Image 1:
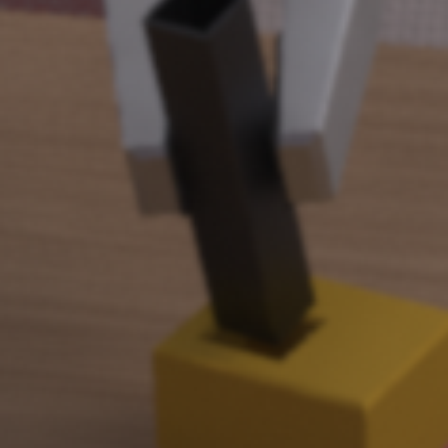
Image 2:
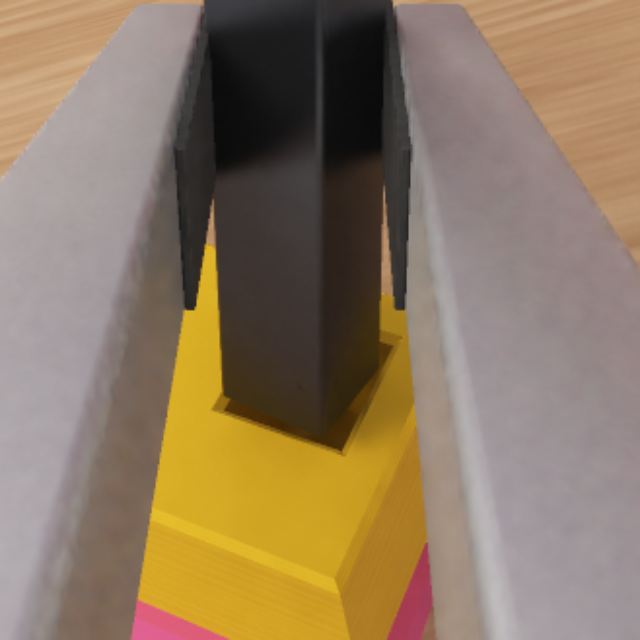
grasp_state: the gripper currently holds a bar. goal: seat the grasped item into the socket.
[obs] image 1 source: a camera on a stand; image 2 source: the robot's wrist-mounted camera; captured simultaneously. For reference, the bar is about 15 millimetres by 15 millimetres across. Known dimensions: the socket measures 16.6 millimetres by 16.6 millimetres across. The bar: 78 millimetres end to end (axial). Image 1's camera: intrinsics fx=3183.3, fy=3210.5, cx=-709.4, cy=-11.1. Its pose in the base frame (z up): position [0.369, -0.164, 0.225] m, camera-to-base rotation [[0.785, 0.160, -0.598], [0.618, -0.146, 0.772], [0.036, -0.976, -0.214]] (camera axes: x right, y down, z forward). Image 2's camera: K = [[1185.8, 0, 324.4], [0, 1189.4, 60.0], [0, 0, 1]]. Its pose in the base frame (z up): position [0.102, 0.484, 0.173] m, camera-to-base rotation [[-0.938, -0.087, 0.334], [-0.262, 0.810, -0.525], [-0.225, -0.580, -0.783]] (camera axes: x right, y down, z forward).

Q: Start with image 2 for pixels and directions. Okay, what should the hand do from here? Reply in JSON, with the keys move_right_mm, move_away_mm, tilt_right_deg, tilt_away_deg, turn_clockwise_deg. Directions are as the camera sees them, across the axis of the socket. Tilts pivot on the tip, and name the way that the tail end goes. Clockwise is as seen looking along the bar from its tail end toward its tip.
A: {"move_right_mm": 1.0, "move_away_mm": 2.3, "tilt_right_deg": -9, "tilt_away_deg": -12, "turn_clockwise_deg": -4}
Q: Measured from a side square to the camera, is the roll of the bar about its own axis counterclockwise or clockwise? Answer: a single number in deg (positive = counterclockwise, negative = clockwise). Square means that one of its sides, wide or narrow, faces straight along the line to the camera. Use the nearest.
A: -31
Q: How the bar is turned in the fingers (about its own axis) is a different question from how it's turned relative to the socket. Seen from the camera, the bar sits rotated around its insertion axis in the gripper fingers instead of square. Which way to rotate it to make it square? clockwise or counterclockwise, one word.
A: counterclockwise
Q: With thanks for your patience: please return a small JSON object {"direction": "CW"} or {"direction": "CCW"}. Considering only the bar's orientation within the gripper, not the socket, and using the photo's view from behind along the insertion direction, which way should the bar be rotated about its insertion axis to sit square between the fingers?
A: {"direction": "CCW"}
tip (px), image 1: (265, 313)
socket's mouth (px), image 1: (261, 329)
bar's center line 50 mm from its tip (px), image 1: (221, 121)
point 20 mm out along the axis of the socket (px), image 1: (258, 240)
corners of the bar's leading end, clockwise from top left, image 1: (253, 279), (318, 300), (278, 348), (212, 326)
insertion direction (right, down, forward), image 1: [0.15, 0.91, 0.39]
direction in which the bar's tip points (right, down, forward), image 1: [0.33, 0.78, 0.53]
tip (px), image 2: (301, 379)
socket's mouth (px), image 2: (308, 372)
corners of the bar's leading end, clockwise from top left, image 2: (282, 326), (382, 364), (323, 438), (218, 394)
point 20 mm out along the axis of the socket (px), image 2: (287, 270)
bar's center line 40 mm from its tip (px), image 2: (298, 97)
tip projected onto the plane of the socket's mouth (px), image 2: (304, 389)
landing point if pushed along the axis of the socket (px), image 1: (265, 322)
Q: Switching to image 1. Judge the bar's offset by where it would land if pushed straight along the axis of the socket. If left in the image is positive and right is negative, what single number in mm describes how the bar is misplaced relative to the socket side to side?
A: -1 mm
